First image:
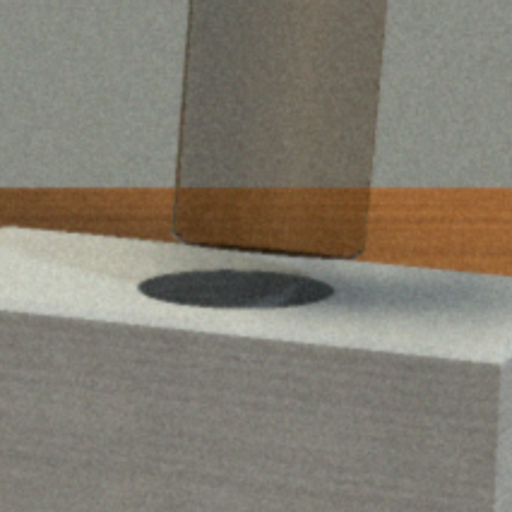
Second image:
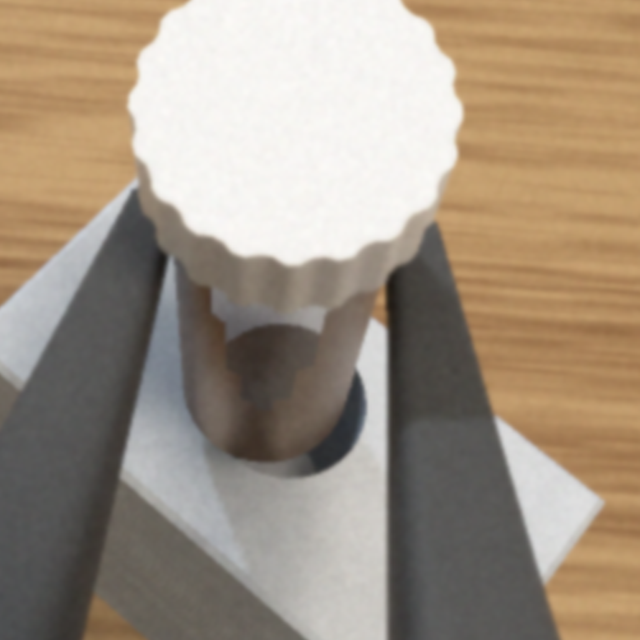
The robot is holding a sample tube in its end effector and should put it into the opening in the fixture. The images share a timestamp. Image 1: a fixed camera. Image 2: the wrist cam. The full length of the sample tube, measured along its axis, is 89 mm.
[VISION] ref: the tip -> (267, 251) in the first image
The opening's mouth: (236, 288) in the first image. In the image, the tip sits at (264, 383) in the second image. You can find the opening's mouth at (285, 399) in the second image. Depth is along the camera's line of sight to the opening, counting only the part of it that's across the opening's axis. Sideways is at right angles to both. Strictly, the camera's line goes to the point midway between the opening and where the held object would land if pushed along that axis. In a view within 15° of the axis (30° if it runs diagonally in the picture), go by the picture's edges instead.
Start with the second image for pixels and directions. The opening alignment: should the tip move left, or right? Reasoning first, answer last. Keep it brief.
Tip at (264, 383), opening at (285, 399)
Gap along the axis ≈ 4.4 mm
Pushed straight in, it lands at (260, 394)
Its miss has a component of 25.3 px left
Scale that way ≈ 7.07 px/mm
Offset = 25.3 / 7.07 = 3.6 mm
Answer: right

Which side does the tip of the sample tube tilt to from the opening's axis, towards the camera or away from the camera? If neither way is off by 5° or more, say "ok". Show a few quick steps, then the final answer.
Tip at (264, 383)
50 mm back along its center line: (278, 261)
If it were straight, that would be at (328, 213)
The difference has a component of 59.7 px towards the camera
At about 7.91 px/mm, that's 59.7 / 7.91 = 7.5 mm
Its upper end leans asin(7.5 / 50) = 9° that way, so its tip points away from the camera
Answer: away

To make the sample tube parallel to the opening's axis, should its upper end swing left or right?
right
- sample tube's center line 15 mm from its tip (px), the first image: (278, 121)
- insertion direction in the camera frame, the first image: [-0.03, 0.93, 0.37]
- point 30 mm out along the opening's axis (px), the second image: (322, 310)
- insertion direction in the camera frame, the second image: [-0.11, 0.49, 0.87]
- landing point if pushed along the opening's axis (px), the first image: (266, 288)
